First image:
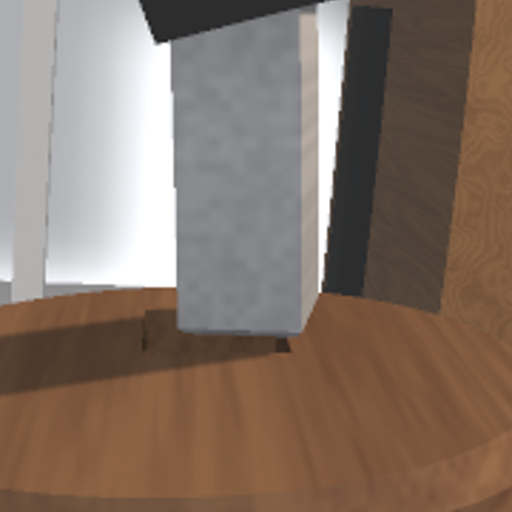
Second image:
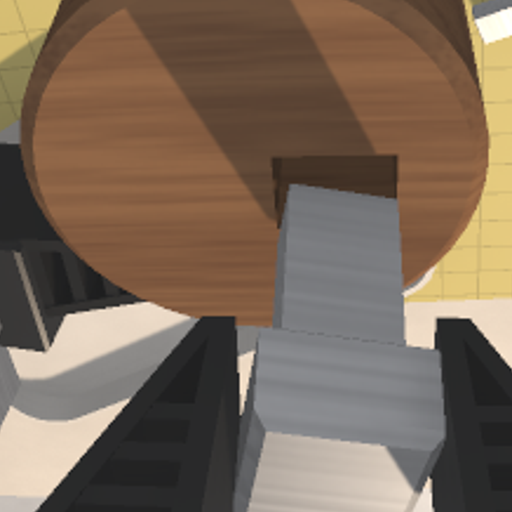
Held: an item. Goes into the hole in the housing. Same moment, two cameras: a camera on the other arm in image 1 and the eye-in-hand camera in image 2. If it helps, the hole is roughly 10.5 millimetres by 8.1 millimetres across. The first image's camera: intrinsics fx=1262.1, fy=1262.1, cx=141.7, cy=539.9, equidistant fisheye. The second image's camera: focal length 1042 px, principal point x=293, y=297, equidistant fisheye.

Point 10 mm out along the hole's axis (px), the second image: x=335, y=276
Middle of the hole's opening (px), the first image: x=213, y=329

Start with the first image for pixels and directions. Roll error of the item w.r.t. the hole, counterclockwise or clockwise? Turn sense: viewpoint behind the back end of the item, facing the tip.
Clockwise

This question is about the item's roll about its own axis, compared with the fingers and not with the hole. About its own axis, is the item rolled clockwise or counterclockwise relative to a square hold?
Clockwise
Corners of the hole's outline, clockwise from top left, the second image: x=271, y=156, x=397, y=154, x=396, y=227, x=277, y=229
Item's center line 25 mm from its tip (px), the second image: x=334, y=458
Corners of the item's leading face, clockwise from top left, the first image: x=208, y=297, x=318, y=300, x=301, y=339, x=178, y=334
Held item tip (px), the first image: x=252, y=316
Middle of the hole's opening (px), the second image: x=335, y=193
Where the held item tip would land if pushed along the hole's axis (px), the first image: x=252, y=328
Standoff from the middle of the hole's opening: 0.7 mm
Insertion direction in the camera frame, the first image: [0.03, 0.91, 0.41]
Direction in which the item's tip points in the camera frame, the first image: [0.03, 0.91, 0.41]
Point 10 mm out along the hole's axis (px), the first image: x=210, y=157
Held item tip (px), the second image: x=336, y=218
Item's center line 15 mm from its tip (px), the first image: x=248, y=55
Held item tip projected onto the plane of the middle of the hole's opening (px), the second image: x=336, y=213

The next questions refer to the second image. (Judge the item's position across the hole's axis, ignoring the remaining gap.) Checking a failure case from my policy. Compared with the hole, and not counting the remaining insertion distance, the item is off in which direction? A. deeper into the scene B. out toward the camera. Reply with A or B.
A

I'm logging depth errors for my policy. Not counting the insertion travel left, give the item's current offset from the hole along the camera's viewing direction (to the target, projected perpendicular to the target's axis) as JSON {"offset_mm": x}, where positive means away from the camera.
{"offset_mm": 2.2}
